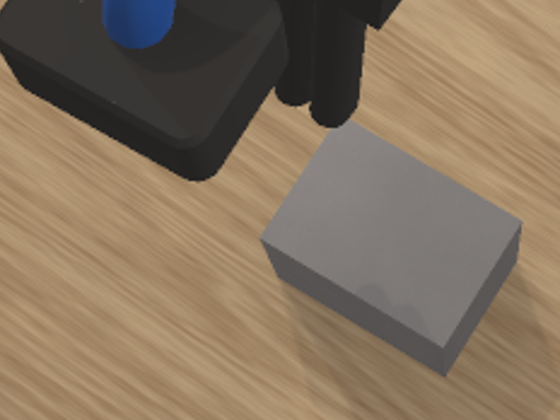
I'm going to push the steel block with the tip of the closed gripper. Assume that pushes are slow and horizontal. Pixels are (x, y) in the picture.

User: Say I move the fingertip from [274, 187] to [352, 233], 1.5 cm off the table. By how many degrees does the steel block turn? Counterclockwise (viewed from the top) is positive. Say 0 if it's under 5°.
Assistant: 0
